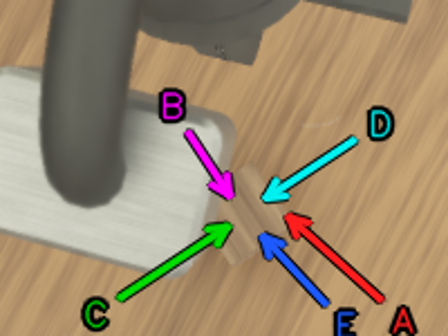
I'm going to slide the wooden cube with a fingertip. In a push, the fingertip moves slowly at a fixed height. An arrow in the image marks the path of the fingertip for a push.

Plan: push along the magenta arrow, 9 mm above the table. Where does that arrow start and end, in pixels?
From (188, 133) to (229, 194)

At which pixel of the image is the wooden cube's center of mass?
(243, 215)

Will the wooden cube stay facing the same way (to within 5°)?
Yes.
